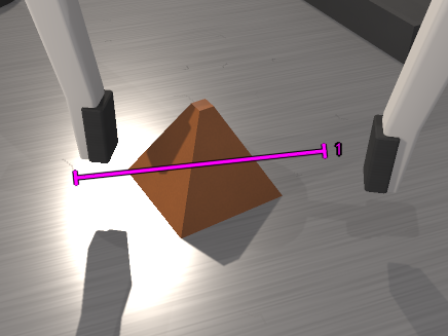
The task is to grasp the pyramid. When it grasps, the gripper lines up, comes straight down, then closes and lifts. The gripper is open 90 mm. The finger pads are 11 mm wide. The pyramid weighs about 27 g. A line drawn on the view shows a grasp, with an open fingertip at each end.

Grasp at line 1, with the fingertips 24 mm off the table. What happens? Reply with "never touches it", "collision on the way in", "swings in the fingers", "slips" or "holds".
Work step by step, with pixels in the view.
Open fingertips: (75, 177) and (324, 150)
Way in: clear.
The fingers overlap it by 2 mm from their tips.
They meet a corner or a slope.
That's too steep for friction to hold.
Answer: slips
